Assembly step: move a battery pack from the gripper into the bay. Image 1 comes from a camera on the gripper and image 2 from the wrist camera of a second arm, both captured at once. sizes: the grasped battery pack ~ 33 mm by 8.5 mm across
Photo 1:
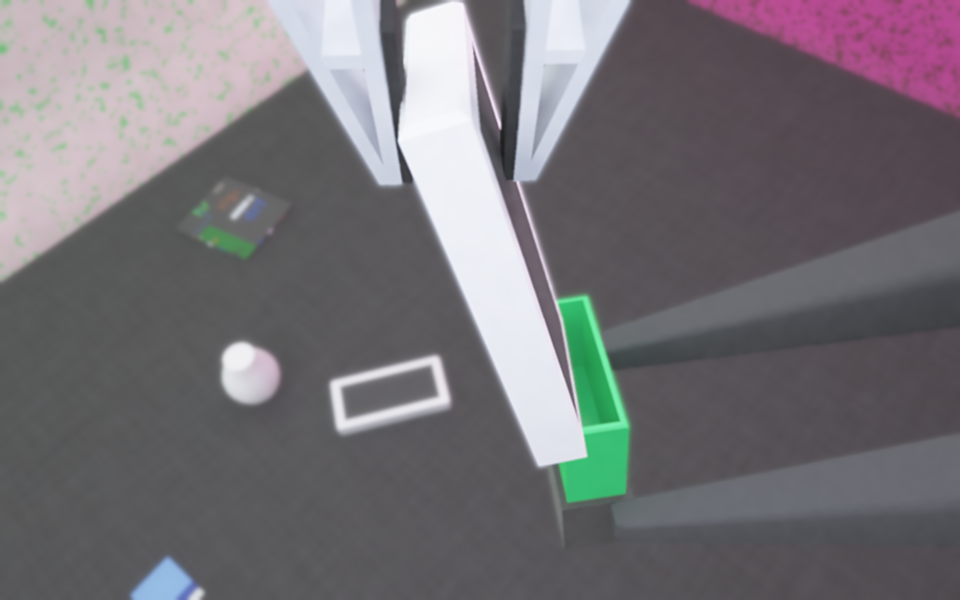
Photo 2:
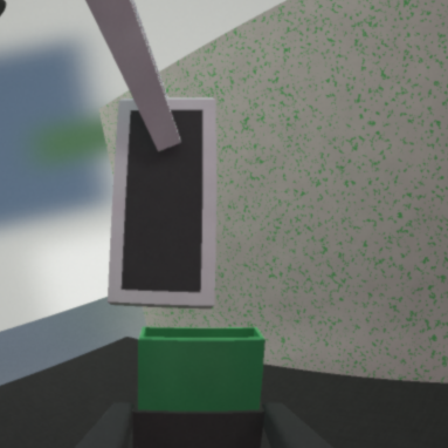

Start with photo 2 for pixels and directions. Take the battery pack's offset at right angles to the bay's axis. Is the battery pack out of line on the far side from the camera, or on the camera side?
On the far side from the camera, 7 mm.
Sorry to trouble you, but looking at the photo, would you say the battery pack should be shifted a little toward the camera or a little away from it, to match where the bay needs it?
toward
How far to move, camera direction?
7 mm toward the camera.
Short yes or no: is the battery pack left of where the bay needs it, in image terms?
Yes
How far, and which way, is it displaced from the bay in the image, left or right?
13 mm left
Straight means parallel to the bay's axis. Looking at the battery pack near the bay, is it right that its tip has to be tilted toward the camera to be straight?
No
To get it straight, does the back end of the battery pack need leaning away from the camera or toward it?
Toward the camera
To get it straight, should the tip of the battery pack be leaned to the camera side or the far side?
Lean it 10° to the far side.
